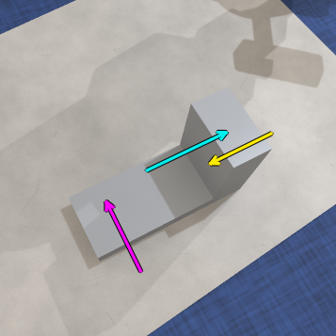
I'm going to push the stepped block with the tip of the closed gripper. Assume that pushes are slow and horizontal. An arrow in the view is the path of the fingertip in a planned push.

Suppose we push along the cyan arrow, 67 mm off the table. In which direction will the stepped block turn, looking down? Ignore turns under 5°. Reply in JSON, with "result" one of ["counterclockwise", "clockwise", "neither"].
{"result": "neither"}
